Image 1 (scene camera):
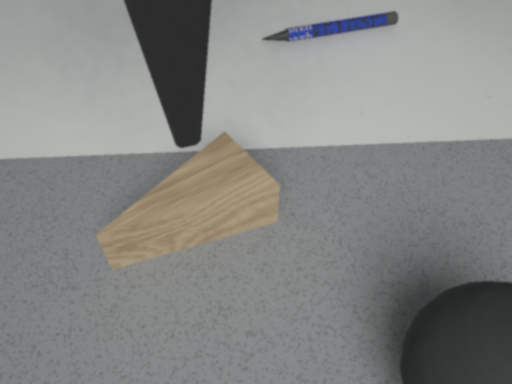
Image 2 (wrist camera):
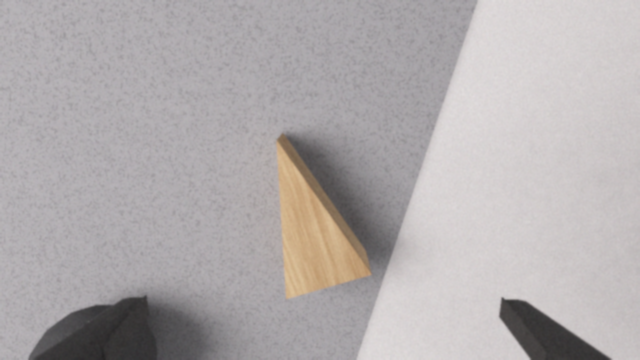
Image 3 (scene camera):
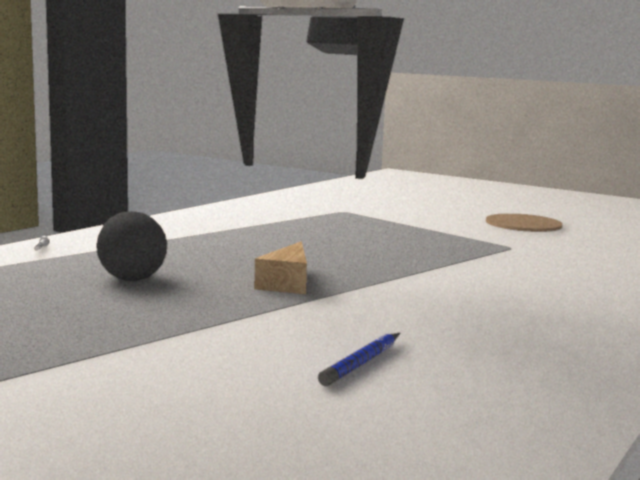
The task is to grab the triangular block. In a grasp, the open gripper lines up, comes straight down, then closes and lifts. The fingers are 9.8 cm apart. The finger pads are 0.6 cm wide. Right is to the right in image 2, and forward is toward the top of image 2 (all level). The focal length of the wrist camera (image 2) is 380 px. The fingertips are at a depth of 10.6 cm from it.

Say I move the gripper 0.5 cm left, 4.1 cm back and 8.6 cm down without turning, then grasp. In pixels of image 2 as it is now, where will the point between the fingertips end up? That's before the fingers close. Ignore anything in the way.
(314, 280)

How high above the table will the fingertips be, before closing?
0.5 cm

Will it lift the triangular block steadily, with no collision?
No

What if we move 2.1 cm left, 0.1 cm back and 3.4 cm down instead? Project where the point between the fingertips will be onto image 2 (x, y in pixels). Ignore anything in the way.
(265, 255)

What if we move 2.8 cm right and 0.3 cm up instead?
(425, 311)

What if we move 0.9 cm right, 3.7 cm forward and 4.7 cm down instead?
(346, 147)

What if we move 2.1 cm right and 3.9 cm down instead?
(380, 247)

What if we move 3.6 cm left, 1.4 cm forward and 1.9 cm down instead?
(210, 232)

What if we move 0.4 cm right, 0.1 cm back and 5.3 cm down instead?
(333, 234)
